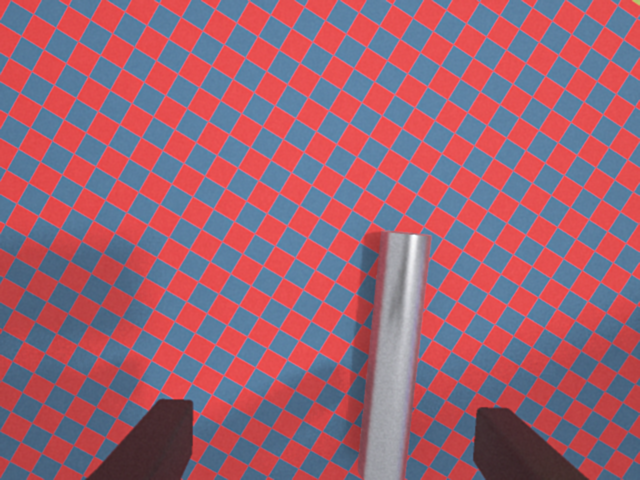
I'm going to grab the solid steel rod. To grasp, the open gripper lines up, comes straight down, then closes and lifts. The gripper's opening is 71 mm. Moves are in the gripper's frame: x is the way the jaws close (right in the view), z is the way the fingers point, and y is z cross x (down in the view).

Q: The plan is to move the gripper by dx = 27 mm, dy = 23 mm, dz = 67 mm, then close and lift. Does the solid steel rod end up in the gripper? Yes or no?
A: Yes

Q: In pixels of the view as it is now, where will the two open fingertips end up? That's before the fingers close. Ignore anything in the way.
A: (299, 400) and (471, 405)

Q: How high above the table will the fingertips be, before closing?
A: 7 mm

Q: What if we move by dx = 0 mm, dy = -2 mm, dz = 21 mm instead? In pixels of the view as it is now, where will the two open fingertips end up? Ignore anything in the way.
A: (211, 384) and (448, 391)

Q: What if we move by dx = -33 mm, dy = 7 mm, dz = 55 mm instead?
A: (139, 369) and (330, 375)

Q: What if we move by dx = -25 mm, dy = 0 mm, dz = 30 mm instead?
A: (138, 377) and (362, 383)
